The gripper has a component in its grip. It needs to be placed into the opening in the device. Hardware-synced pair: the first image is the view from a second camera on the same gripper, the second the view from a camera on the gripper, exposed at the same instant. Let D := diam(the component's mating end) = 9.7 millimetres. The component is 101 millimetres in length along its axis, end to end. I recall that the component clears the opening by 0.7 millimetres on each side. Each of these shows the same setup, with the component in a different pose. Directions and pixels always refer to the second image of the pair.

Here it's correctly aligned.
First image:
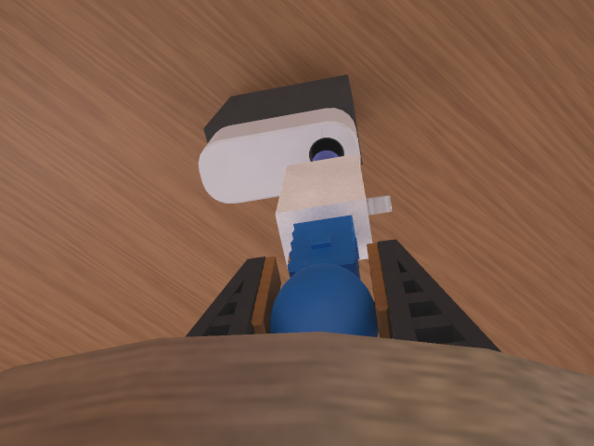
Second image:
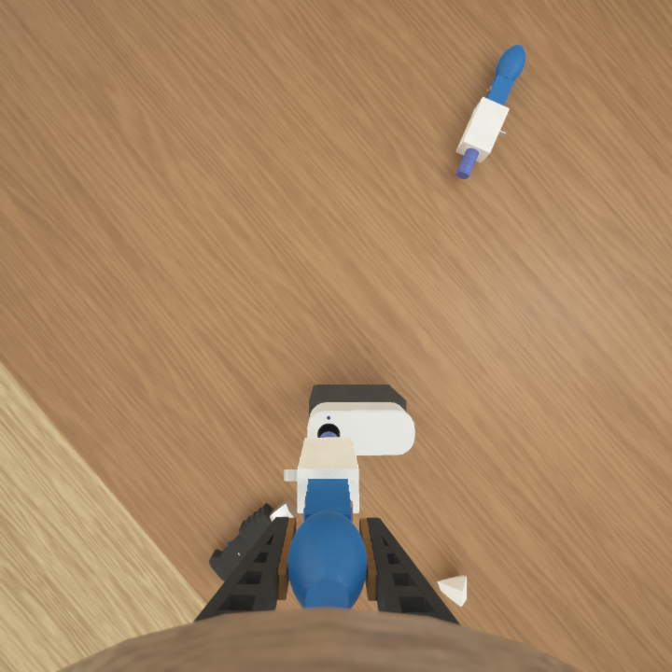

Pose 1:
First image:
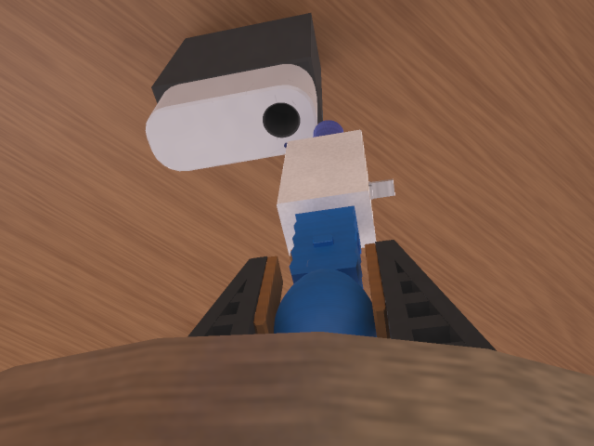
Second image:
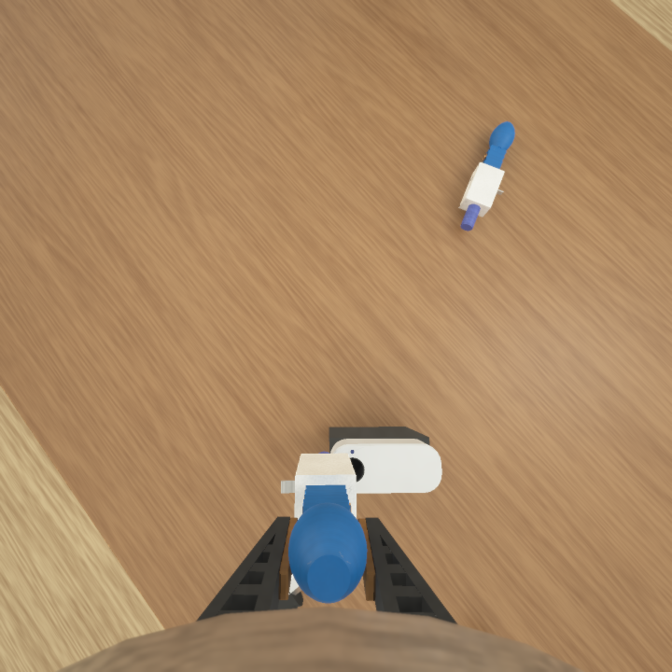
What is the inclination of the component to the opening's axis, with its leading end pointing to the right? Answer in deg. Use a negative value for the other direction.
-1
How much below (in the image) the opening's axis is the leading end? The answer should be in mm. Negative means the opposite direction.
-5.1

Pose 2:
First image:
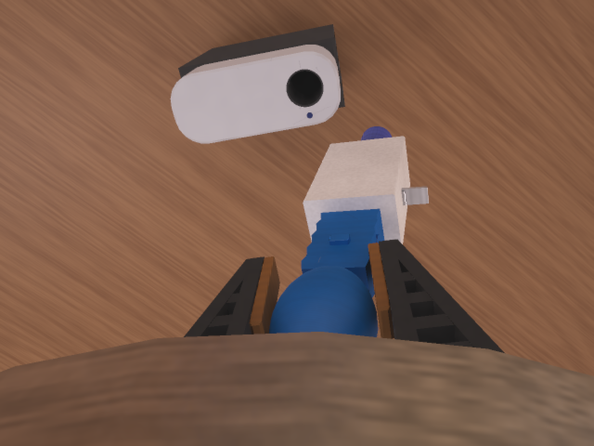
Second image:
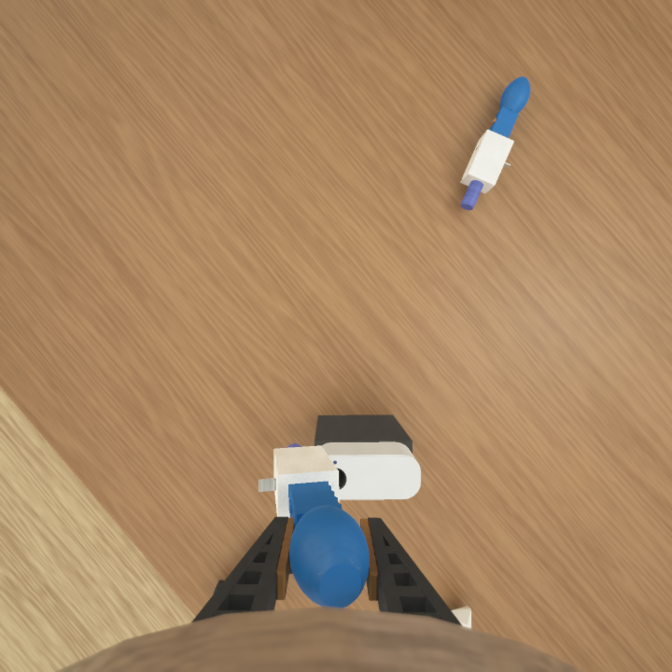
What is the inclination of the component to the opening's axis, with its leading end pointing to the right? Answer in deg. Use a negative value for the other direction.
-11
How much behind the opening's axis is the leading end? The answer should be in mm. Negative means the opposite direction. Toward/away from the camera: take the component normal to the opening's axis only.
-15.5

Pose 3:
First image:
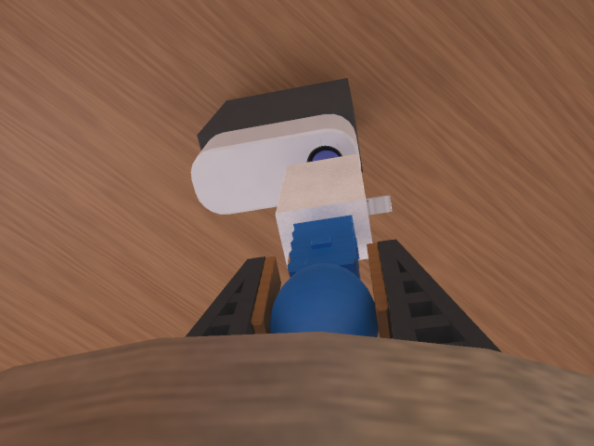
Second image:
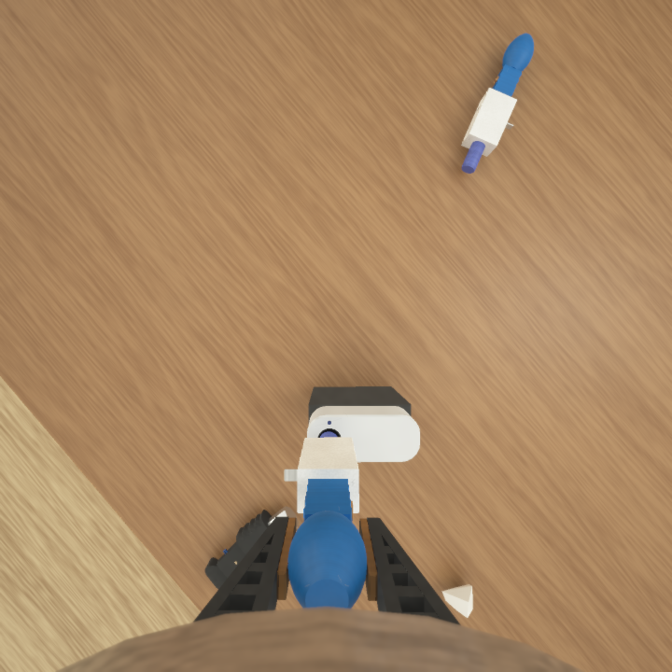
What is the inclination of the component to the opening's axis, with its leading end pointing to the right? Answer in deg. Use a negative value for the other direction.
0

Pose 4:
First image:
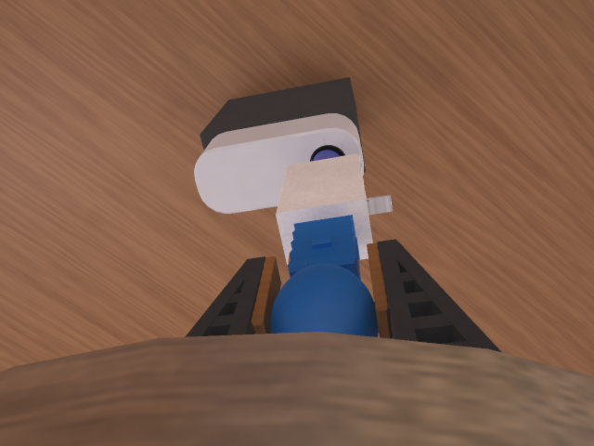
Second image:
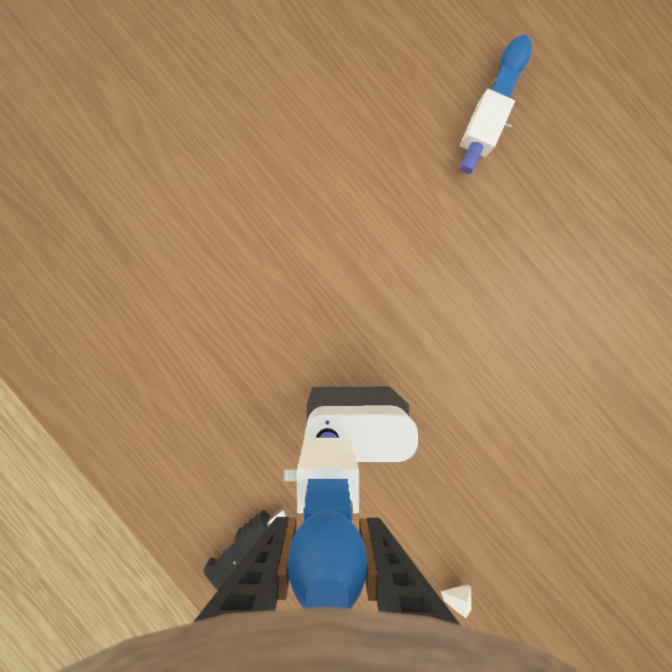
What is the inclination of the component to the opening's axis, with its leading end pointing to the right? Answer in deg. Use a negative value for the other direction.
0
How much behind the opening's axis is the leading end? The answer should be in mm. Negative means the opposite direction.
0.1

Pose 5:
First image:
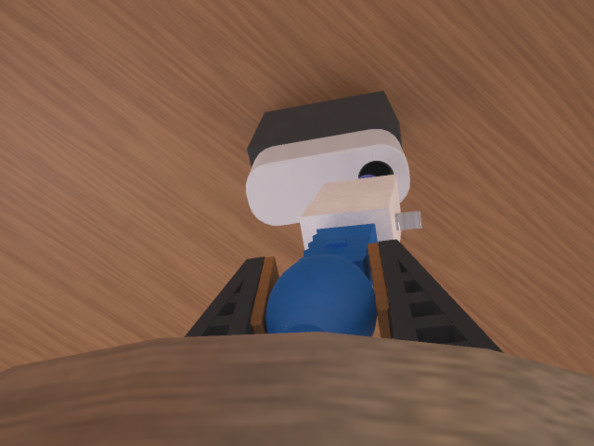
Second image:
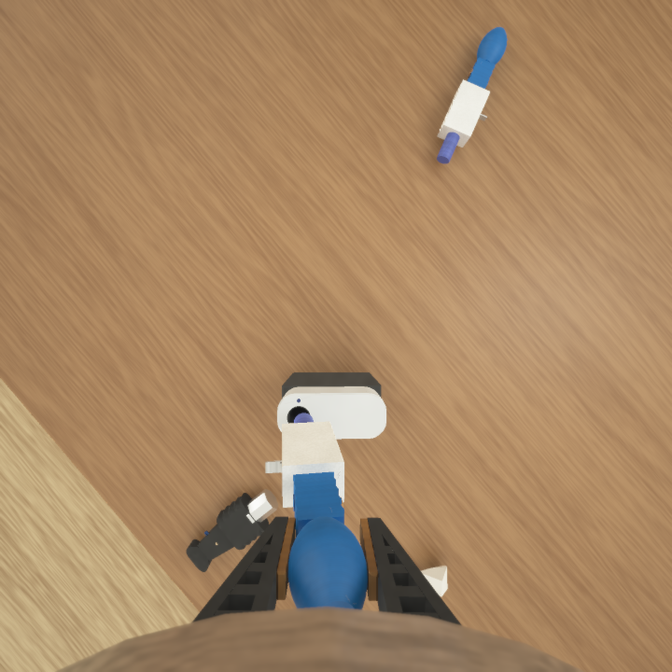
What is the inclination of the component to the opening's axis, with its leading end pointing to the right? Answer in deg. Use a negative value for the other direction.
-8
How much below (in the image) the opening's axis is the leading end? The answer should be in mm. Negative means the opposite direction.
-0.1
